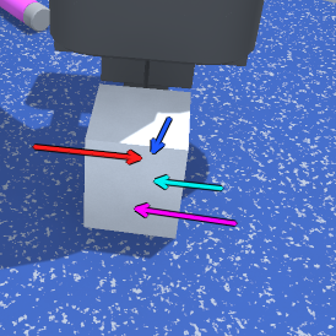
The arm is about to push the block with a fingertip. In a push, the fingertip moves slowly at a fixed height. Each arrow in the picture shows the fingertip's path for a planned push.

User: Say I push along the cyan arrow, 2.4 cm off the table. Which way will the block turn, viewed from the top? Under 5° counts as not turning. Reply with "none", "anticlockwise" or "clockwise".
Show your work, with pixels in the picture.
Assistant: The push goes from [221, 188] to [156, 181].
In the picture, it goes mostly left.
The center of mass is at [136, 160].
The push's line passes below the center of mass.
Pushing left, below the center of mass, turns it clockwise.
Answer: clockwise
